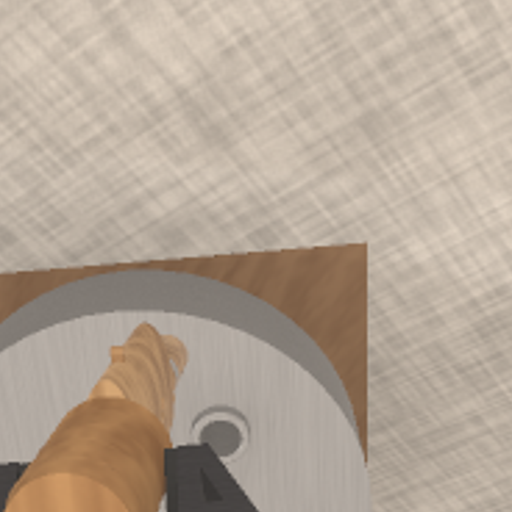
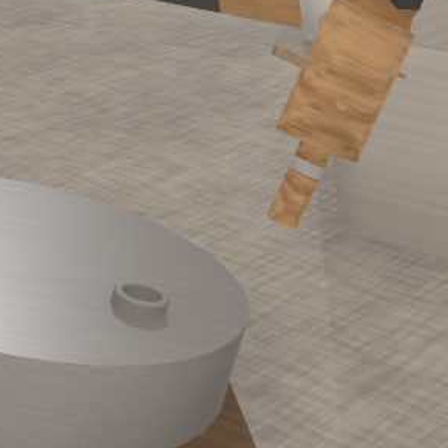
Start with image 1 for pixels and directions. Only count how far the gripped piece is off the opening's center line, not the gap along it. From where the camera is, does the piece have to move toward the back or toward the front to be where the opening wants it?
back
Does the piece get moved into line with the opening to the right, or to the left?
right
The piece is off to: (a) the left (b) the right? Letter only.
a
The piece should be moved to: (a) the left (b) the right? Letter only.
b
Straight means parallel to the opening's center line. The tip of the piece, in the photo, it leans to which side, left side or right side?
right
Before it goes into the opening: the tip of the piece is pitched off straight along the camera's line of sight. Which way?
Away from the lens
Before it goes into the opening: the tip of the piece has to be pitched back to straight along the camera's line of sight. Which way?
Toward the lens
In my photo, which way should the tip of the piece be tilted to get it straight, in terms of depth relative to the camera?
Toward the camera
